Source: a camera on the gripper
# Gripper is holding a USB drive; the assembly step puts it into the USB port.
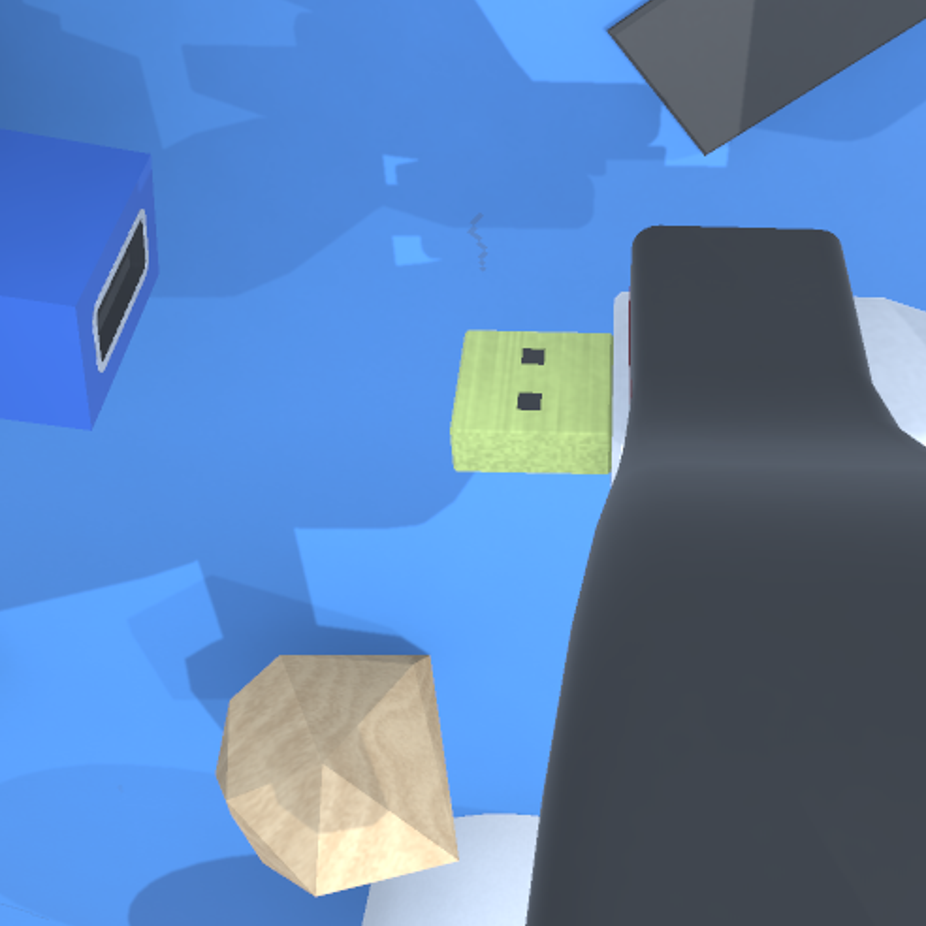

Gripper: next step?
Tilt the USB drive's tail end 7.1° toward the bottom of the picture and 7.7° further from the camera, pivoting on its tip. Move the USB drive 4.7 mm toward the top of the picture and 5.4 mm further from the camera. Then push it straight in.

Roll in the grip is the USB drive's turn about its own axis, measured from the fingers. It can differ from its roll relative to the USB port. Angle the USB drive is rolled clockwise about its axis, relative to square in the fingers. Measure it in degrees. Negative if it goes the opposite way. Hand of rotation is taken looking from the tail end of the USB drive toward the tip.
0.0
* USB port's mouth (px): (122, 288)
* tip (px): (459, 398)
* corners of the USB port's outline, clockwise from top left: (141, 214), (145, 266), (101, 366), (95, 313)
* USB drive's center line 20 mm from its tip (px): (713, 404)
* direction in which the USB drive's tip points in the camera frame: [-1.00, -0.02, -0.02]
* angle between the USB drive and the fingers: 90.0°

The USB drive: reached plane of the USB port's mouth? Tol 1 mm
no
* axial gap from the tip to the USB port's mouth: 27.3 mm
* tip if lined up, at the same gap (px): (466, 340)
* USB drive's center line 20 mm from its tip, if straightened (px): (705, 434)
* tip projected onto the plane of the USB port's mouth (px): (95, 346)
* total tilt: 10.5°
